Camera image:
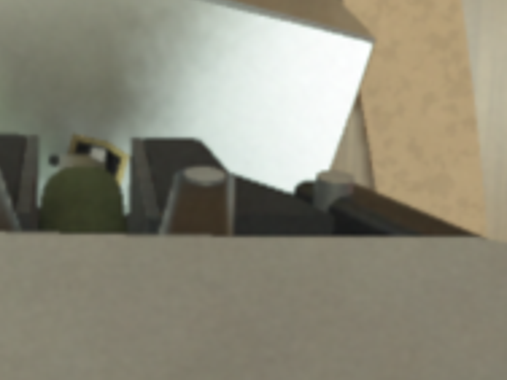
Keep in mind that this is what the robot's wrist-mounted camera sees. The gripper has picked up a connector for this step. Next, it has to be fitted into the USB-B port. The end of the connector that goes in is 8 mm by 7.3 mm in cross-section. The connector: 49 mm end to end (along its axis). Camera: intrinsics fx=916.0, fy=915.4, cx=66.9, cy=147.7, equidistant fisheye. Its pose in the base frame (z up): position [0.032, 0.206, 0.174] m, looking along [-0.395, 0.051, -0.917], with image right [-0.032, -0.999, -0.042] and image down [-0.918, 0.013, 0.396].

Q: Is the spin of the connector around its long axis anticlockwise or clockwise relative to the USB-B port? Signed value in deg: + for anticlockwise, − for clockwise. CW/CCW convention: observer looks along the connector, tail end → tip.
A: 11
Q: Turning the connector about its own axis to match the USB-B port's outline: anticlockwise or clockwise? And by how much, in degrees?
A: clockwise, 11°
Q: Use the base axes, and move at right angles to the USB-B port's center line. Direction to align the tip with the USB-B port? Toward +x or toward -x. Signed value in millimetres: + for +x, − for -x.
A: 1
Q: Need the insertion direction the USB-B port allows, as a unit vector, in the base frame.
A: [0.00, 0.00, -1.00]
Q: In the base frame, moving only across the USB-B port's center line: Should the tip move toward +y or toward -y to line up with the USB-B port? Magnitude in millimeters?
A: -y, 2 mm
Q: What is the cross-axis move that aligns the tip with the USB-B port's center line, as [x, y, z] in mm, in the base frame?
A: [0.7, -2.1, 0.0]
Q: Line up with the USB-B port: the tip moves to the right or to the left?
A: right
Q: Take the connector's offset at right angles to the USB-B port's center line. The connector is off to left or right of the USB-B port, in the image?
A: Left
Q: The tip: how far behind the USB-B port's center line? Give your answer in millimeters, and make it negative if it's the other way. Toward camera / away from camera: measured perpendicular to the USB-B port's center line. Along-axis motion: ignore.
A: 1
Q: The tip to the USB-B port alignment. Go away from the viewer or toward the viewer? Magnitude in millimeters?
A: toward, 1 mm
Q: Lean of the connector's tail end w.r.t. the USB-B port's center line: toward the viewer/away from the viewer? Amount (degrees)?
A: toward, 5°
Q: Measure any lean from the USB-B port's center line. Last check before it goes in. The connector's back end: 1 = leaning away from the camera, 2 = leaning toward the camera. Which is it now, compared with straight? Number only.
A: 2
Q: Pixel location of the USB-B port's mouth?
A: (94, 168)
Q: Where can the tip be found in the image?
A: (81, 177)
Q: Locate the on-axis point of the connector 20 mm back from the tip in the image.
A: (82, 227)
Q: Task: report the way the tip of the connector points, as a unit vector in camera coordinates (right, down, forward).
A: [0.01, -0.32, 0.95]
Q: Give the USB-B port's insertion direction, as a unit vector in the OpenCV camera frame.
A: [0.04, -0.40, 0.92]
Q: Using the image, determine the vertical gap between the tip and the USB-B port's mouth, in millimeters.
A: 2 mm
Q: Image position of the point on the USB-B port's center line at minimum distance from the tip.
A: (94, 173)
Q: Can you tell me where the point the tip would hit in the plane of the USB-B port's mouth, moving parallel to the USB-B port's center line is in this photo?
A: (81, 172)
